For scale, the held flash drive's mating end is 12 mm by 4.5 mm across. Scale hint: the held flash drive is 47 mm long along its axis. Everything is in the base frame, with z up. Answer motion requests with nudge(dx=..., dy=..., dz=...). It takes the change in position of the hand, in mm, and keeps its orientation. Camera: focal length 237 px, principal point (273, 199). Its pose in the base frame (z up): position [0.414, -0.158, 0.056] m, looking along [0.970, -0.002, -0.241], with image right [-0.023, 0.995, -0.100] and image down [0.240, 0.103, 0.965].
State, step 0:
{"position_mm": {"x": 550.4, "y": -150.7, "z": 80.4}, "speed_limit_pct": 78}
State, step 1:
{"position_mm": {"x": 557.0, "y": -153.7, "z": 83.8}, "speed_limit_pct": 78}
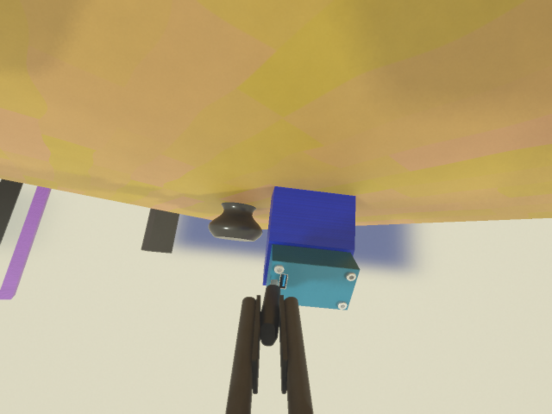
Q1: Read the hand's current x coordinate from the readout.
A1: 557.0
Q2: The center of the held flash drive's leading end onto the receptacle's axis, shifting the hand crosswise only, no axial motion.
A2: nudge(dx=-0.6, dy=6.2, dz=-1.4)
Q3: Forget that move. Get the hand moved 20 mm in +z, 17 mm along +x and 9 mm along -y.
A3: nudge(dx=17.0, dy=-9.0, dz=20.0)
